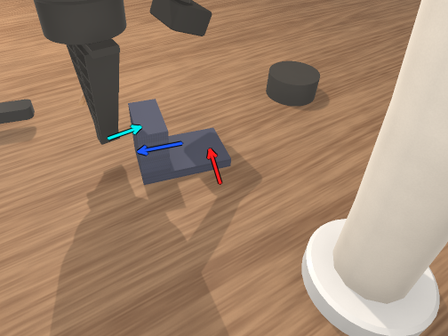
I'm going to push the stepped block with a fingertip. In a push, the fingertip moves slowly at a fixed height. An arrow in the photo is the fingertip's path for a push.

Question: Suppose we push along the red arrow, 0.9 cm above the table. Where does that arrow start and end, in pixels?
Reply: From [220, 182] to [210, 150]

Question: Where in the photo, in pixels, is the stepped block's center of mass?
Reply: [162, 144]

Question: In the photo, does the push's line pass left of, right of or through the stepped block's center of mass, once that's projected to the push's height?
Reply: Right of it

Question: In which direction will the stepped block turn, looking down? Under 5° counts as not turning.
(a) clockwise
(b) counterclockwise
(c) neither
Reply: b
